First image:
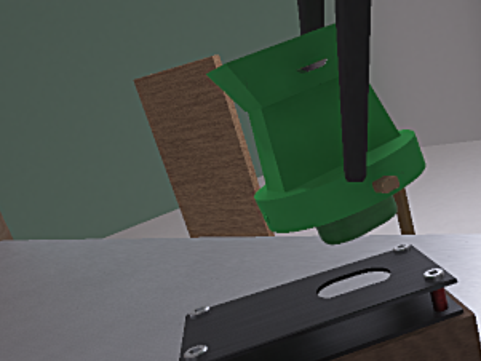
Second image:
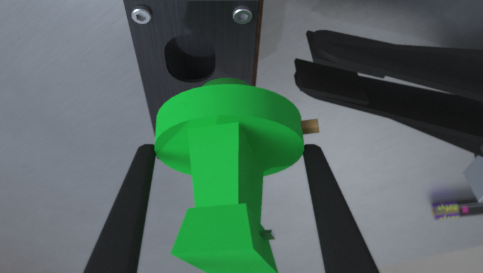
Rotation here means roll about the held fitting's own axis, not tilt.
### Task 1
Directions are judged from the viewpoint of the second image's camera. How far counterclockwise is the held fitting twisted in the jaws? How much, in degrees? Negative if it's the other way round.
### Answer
15
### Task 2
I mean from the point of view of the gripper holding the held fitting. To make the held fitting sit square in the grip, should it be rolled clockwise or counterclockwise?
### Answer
clockwise
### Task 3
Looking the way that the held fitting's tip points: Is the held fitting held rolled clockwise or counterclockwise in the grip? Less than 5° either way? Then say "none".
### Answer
counterclockwise
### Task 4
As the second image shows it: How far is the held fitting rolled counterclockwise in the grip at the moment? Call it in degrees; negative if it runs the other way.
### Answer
15
